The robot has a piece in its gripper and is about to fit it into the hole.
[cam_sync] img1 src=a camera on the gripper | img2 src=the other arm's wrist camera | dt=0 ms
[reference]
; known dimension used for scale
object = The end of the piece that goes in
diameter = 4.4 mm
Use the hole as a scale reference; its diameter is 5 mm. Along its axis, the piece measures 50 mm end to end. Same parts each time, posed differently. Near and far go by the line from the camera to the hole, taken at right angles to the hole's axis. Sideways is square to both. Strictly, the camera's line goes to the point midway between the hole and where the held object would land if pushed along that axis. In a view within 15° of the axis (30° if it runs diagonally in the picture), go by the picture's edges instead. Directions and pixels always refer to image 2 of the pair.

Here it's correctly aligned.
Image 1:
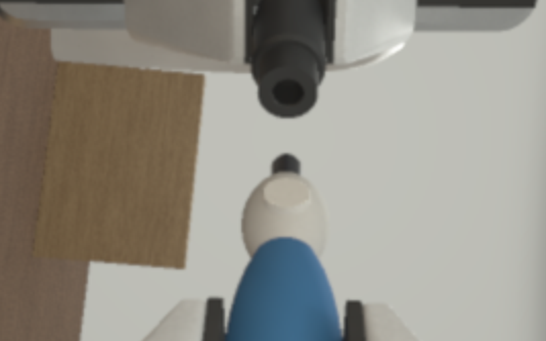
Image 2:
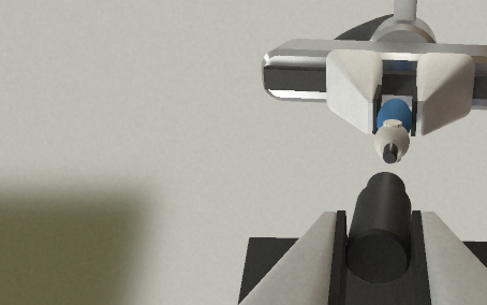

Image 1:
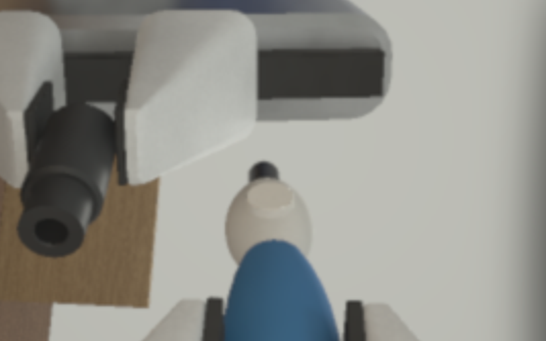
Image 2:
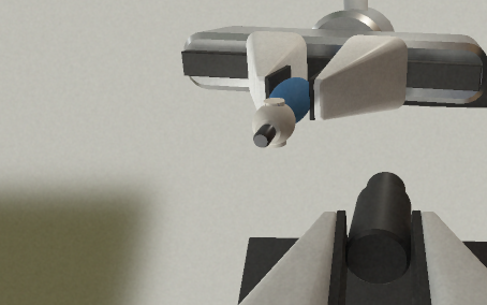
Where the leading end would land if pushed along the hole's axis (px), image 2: (260, 141)

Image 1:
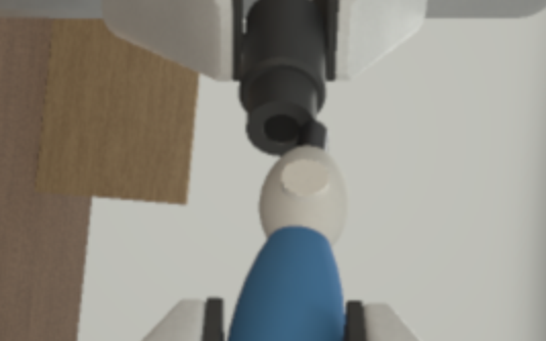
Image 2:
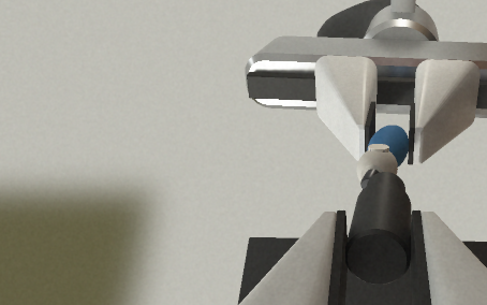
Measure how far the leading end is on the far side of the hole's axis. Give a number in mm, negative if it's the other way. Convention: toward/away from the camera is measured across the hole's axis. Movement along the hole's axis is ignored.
0
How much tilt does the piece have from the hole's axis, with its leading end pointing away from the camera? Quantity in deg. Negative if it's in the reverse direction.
-5
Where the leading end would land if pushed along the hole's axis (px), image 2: (368, 186)

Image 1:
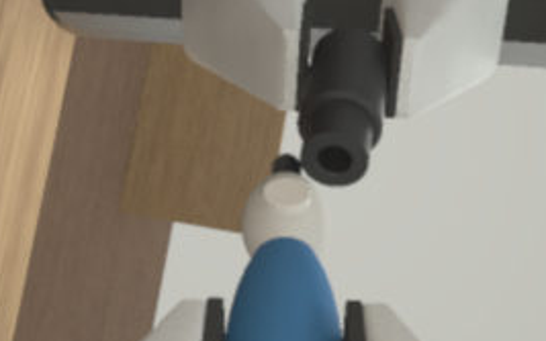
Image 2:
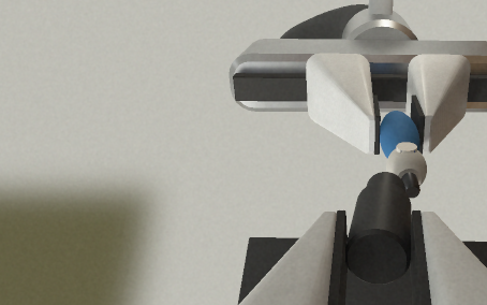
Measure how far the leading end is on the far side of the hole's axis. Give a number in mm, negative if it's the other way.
1
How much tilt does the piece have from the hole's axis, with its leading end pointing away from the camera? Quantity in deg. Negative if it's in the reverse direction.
2
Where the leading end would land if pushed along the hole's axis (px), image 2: (412, 193)

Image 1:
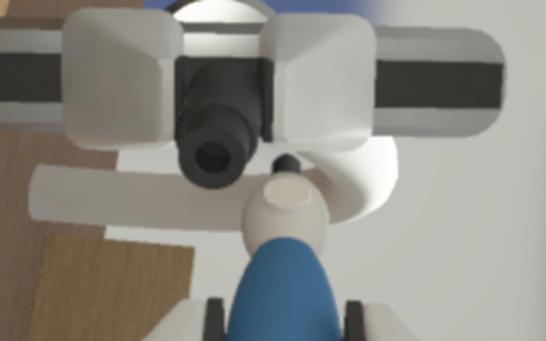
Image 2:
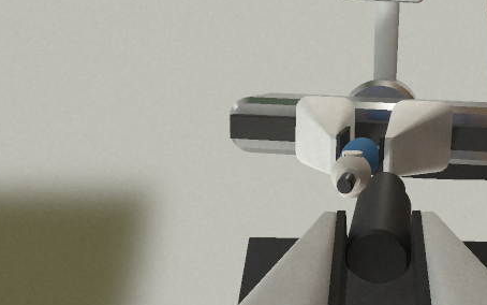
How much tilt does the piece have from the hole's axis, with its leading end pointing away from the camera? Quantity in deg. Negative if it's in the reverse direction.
-12
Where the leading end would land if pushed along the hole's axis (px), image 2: (344, 187)
